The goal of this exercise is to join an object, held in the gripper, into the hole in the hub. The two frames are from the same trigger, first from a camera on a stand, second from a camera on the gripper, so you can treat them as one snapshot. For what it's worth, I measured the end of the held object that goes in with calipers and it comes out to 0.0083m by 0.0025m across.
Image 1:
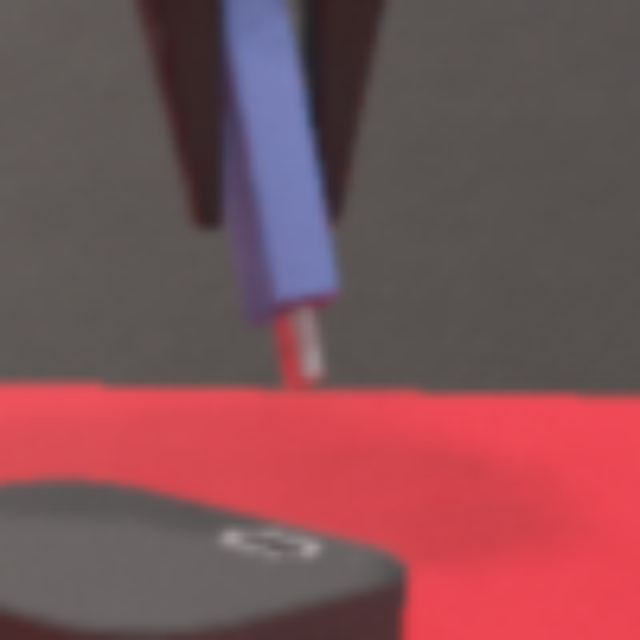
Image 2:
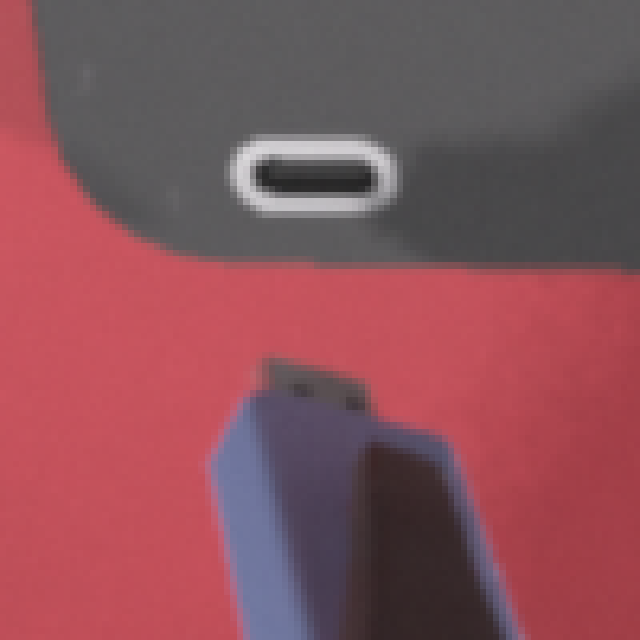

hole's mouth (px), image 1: (270, 543)
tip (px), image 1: (304, 382)
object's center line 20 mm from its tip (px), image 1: (268, 181)
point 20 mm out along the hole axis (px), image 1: (268, 341)
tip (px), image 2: (310, 380)
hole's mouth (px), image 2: (314, 176)
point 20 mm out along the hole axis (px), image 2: (260, 341)
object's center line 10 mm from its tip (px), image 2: (339, 483)
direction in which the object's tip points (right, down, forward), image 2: [-0.19, -0.44, 0.88]
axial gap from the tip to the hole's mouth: 14.7 mm
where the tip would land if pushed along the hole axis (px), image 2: (346, 256)
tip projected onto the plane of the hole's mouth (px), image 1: (305, 529)
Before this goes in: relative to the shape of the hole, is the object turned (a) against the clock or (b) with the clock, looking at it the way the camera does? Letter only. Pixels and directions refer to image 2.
b
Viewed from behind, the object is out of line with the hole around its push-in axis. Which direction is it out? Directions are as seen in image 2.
Clockwise
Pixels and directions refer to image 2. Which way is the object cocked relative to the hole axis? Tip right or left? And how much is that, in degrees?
20° left
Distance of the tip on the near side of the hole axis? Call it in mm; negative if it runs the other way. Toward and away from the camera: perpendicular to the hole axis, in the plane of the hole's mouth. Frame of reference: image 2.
-5.4
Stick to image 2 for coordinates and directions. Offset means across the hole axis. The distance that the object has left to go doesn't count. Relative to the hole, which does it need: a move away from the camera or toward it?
toward
